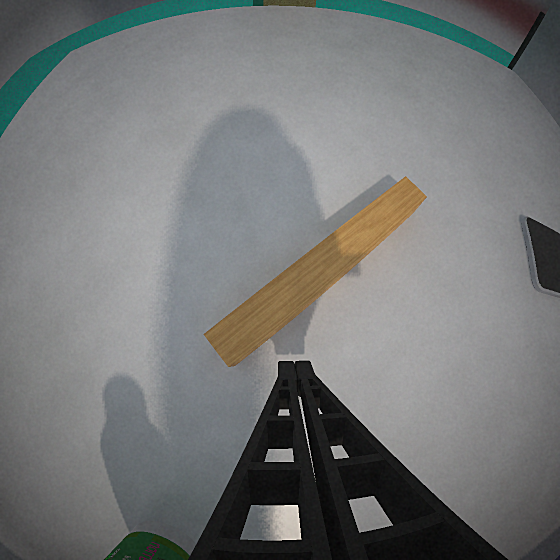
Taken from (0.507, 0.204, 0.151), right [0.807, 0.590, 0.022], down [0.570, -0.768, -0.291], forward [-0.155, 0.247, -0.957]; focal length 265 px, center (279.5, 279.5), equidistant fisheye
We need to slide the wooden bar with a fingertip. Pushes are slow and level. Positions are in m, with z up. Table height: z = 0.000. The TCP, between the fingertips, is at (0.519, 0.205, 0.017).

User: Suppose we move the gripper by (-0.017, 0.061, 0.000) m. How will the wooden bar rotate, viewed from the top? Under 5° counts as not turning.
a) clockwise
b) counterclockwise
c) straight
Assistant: a

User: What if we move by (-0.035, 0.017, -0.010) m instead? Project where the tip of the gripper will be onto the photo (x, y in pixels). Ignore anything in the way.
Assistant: (259, 304)

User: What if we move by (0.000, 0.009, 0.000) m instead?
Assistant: (304, 354)
